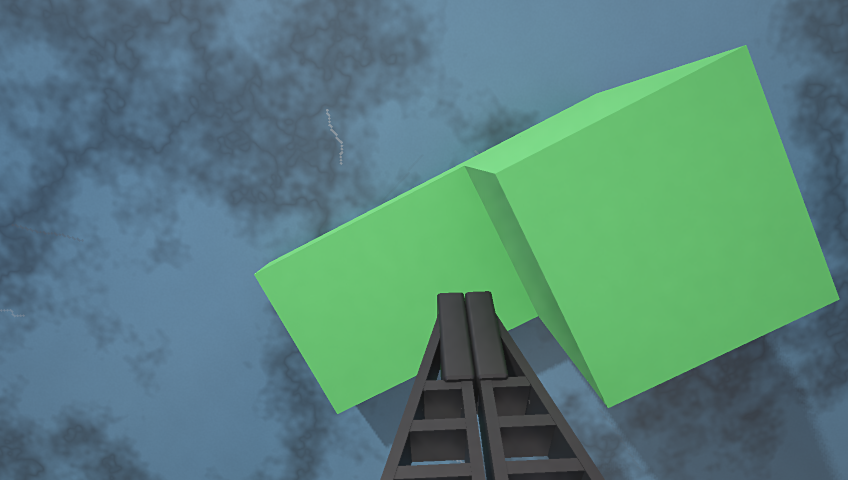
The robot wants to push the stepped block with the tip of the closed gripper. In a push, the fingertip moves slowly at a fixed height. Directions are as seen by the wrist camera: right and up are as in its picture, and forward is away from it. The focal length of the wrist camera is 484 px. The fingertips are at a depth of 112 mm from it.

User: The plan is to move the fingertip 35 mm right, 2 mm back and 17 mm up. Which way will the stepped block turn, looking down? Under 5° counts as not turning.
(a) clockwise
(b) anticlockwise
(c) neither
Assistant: c

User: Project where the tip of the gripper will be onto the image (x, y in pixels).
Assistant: (617, 235)

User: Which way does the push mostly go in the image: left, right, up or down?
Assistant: right

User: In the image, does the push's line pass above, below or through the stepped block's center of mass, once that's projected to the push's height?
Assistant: Through it

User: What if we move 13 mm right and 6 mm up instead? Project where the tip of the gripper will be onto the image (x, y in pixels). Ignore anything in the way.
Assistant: (517, 286)

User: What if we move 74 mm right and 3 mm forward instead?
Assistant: (774, 309)

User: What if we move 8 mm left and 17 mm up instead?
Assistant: (429, 236)
